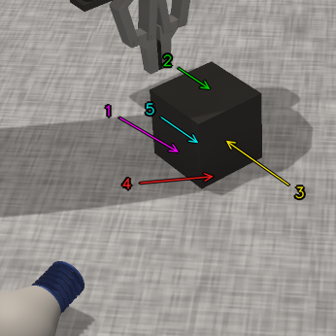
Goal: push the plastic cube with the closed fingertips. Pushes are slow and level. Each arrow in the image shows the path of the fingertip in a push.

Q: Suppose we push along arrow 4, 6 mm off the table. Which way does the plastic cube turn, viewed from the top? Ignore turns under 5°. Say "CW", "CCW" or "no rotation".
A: CCW
